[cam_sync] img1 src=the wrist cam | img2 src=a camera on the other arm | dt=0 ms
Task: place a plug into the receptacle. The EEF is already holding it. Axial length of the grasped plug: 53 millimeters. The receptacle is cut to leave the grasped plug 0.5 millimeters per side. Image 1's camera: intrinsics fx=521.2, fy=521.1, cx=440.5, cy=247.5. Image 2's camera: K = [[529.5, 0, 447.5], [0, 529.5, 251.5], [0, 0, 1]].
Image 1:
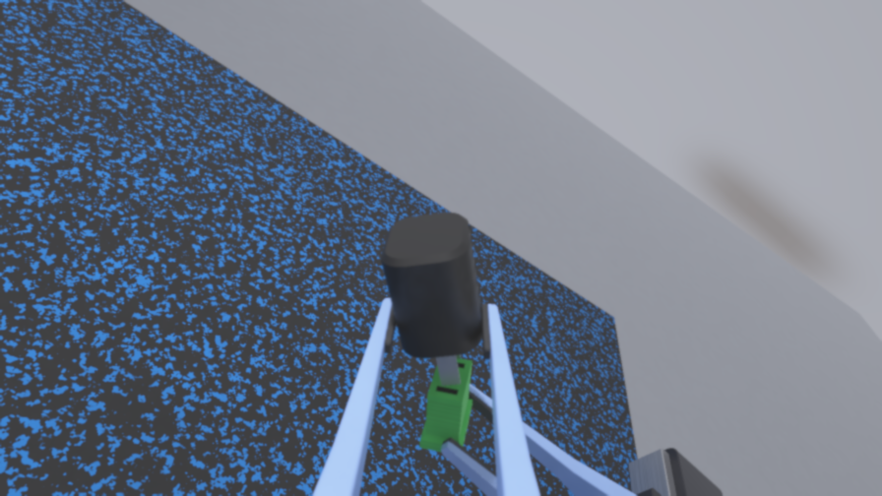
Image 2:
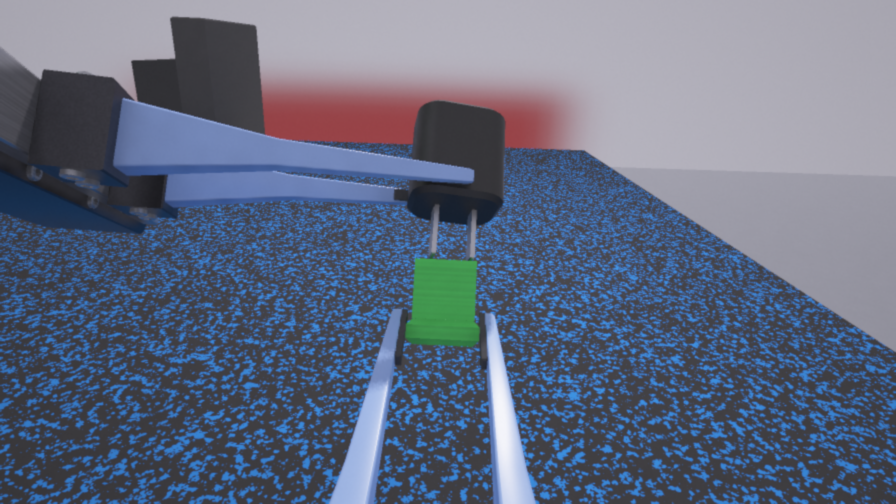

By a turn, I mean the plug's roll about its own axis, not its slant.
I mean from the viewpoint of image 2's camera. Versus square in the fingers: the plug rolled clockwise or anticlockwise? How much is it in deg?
0°
